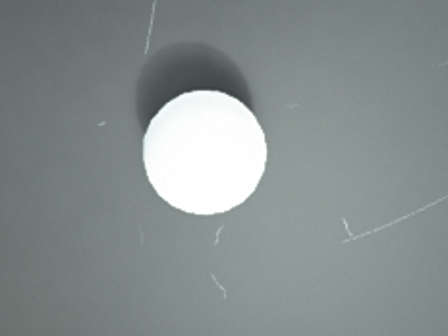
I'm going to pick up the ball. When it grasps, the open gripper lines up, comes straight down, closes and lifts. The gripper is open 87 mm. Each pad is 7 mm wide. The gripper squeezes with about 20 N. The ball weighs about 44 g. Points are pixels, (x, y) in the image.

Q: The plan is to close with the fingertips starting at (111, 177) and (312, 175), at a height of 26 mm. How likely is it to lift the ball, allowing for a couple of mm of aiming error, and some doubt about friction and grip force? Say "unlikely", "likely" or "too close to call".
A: likely
